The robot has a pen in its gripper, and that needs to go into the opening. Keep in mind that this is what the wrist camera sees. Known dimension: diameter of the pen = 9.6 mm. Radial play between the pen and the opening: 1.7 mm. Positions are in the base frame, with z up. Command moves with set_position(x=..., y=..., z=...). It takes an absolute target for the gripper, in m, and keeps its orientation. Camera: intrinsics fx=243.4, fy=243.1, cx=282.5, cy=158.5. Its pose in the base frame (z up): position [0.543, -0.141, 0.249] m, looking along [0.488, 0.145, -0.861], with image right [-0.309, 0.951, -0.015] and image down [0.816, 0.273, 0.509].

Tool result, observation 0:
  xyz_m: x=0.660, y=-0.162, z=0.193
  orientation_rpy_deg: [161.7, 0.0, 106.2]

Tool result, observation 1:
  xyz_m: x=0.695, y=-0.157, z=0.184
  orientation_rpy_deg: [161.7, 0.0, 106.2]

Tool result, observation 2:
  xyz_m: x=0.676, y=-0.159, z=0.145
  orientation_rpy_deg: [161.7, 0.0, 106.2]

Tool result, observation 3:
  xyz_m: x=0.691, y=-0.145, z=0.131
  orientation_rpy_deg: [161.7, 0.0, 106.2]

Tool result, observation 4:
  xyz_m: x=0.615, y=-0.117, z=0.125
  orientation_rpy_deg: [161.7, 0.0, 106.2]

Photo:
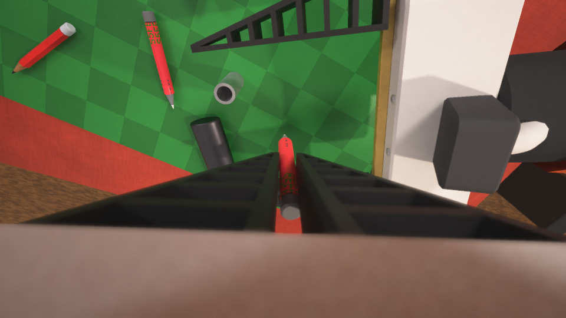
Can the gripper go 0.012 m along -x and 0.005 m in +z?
set_position(x=0.603, y=-0.117, z=0.130)
